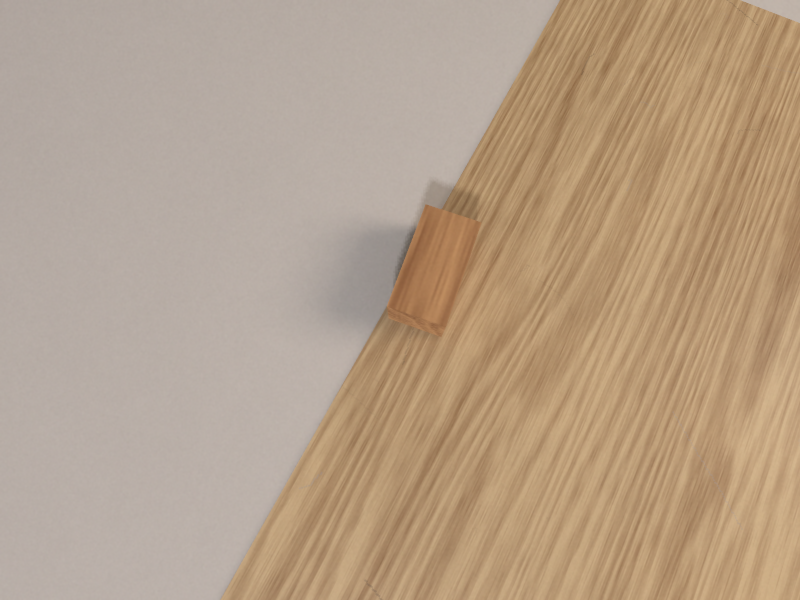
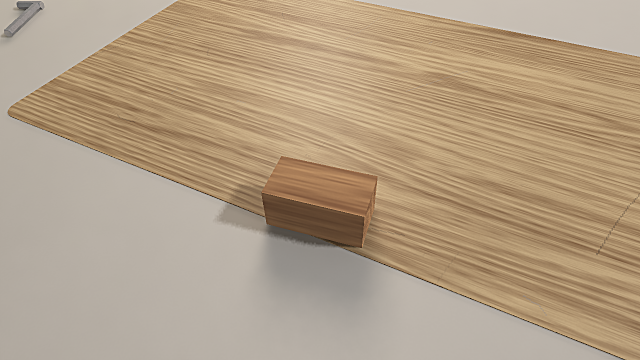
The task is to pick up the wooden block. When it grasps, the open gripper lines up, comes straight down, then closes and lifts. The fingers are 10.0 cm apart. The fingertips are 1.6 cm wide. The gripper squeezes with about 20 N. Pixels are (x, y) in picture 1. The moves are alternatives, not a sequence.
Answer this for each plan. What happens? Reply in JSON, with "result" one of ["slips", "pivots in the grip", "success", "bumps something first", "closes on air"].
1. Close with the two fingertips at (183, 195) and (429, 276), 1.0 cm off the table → {"result": "bumps something first"}
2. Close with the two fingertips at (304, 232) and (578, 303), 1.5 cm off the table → {"result": "success"}
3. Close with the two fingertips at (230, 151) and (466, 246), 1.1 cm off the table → {"result": "bumps something first"}
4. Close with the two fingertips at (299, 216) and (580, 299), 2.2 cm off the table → {"result": "closes on air"}
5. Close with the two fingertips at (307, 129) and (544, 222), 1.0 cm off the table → {"result": "closes on air"}
